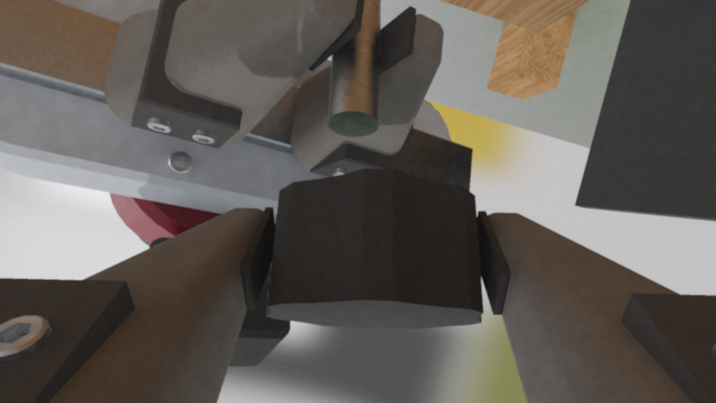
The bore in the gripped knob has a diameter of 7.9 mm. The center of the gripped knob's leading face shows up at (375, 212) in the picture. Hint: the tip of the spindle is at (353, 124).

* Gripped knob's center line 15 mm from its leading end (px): (373, 304)
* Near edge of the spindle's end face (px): (353, 111)
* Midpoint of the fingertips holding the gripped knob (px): (374, 227)
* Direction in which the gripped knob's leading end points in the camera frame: [0.03, -0.93, 0.36]
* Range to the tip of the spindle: 6.6 cm
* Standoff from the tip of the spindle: 9.5 mm
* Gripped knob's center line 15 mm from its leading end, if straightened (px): (373, 304)
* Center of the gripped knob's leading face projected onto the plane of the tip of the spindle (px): (376, 160)
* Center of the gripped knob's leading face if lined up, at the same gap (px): (351, 184)
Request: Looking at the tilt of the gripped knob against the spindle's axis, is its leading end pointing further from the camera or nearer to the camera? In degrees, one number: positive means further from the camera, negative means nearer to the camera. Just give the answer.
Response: 1
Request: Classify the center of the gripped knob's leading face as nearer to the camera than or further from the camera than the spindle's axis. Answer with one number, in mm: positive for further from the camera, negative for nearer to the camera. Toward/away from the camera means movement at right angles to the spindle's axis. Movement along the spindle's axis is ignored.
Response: 12.0
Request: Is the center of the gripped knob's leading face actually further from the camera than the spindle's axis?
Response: Yes
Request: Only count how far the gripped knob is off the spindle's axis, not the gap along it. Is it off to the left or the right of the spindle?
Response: right
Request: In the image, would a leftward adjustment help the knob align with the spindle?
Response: Yes
